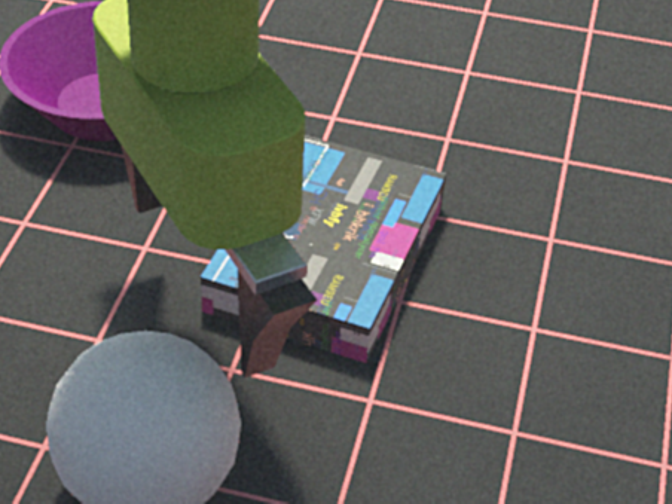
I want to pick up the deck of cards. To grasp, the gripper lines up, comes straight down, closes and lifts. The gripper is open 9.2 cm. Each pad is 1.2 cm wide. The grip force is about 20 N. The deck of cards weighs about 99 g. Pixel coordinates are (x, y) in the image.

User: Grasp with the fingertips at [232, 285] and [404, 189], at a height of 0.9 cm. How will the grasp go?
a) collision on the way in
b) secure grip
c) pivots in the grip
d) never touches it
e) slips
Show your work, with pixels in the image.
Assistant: Way in: a finger hits the deck of cards at [398, 166].
Answer: a
